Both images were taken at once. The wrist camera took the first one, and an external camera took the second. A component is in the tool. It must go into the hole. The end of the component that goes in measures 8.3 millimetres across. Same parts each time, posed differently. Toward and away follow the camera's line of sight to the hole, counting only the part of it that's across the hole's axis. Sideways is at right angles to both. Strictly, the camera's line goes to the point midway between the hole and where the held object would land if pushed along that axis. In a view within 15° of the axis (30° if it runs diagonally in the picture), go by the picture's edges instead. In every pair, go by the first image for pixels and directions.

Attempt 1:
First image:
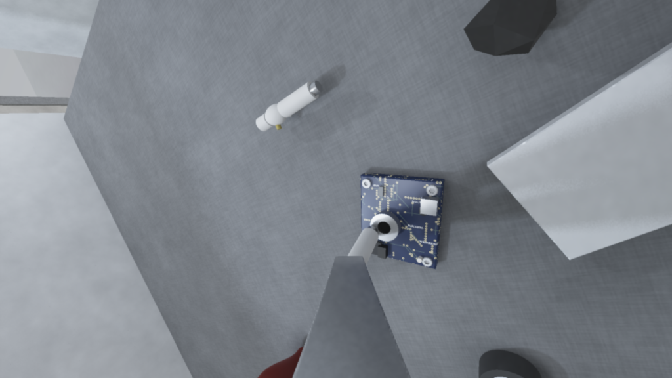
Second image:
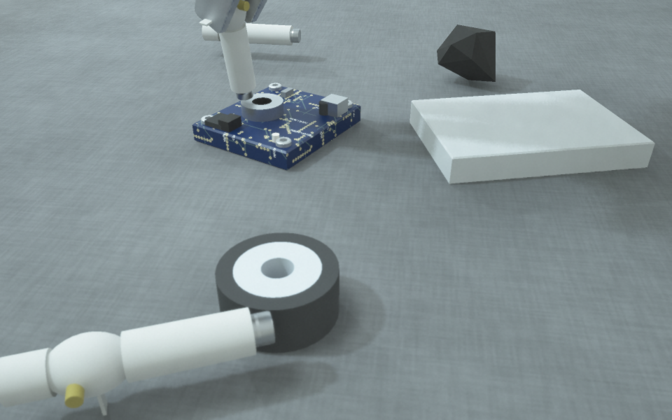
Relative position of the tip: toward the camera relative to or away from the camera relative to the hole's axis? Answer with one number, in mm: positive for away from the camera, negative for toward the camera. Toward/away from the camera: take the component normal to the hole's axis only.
+6.9
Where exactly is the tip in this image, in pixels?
(372, 230)
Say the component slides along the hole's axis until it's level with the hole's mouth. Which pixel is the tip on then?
(373, 229)
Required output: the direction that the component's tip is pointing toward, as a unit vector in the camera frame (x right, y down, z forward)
[0.43, -0.46, 0.78]
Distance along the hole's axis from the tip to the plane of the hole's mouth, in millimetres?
2.0 mm

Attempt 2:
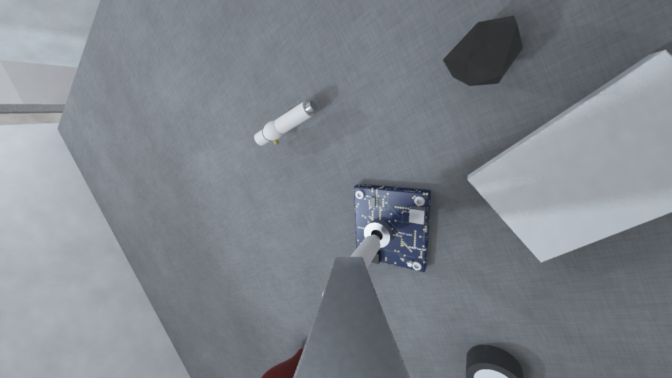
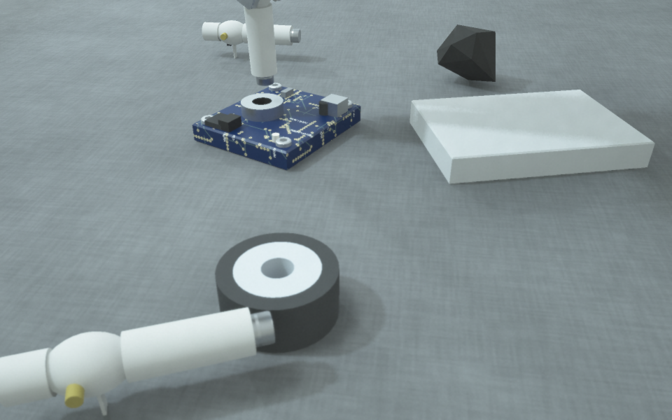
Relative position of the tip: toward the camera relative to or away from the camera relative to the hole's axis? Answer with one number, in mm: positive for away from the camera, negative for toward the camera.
-2.1
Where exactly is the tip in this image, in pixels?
(374, 239)
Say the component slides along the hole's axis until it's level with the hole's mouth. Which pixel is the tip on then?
(378, 234)
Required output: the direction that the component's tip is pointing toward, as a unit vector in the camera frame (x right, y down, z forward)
[0.47, -0.32, 0.82]
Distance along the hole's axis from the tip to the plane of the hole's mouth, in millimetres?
9.0 mm
